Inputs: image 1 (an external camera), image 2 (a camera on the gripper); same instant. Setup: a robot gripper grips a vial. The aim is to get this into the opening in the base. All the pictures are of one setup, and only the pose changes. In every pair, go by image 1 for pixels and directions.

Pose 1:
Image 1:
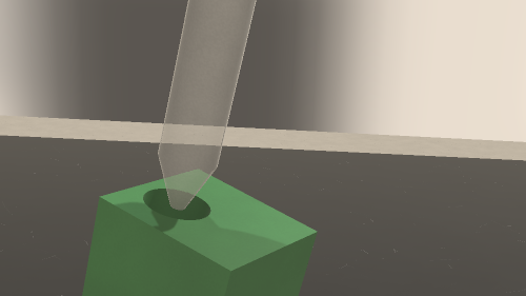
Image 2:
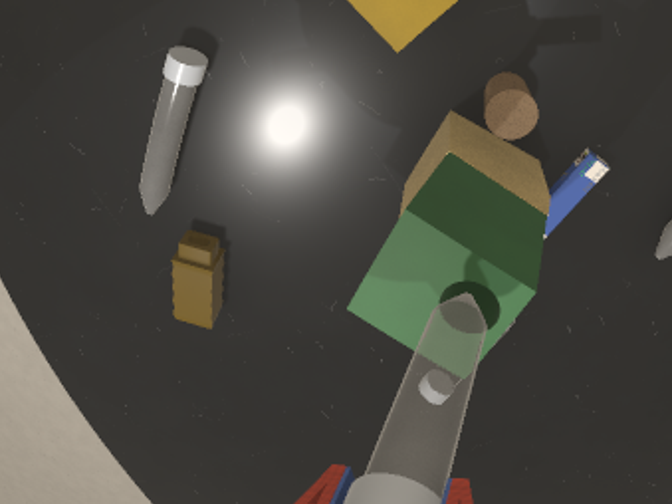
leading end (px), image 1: (177, 206)
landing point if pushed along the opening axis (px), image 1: (176, 210)

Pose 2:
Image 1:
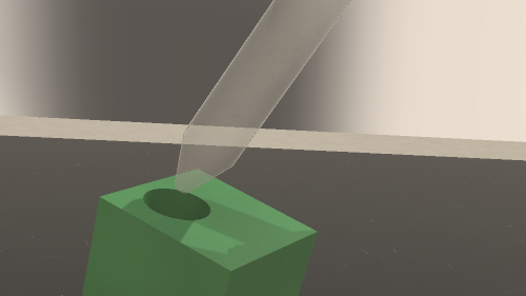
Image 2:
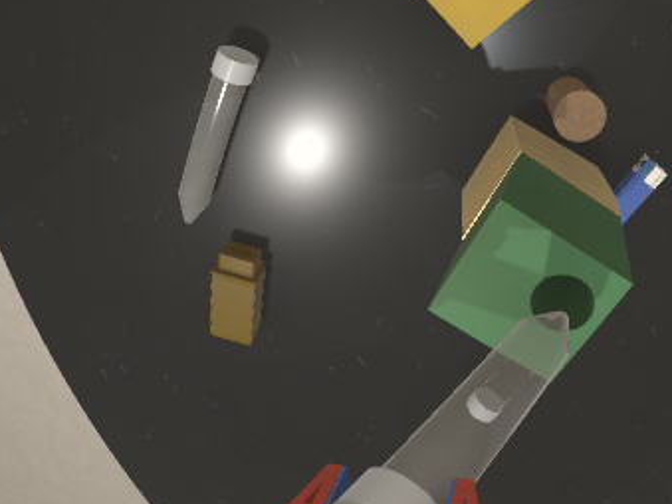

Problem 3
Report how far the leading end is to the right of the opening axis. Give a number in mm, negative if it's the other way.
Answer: 0.1
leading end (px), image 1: (180, 188)
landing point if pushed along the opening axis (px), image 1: (178, 200)

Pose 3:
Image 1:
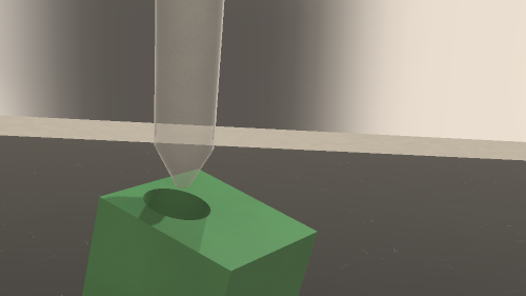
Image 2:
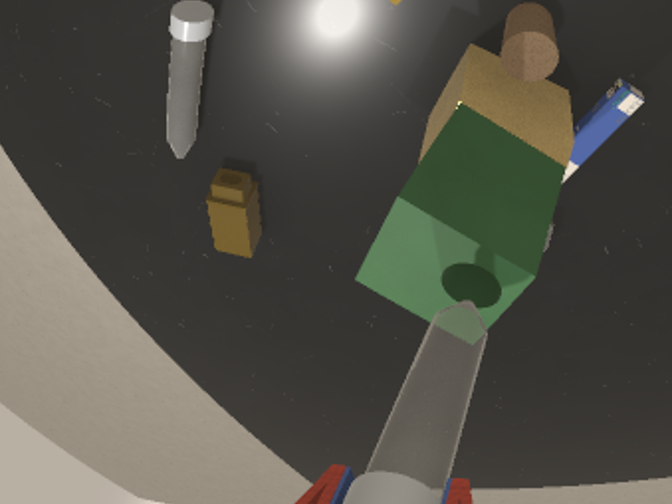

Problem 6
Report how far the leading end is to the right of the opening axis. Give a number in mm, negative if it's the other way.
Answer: 0.4
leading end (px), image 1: (182, 184)
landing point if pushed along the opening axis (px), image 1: (179, 198)

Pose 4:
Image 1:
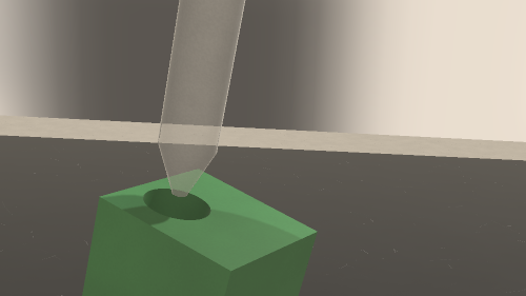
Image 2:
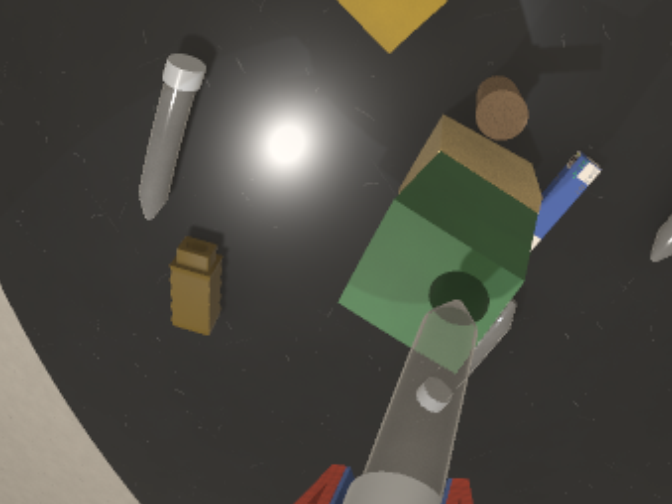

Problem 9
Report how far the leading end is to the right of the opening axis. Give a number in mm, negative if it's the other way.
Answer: 0.0
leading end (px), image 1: (179, 194)
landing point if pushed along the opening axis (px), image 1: (177, 202)
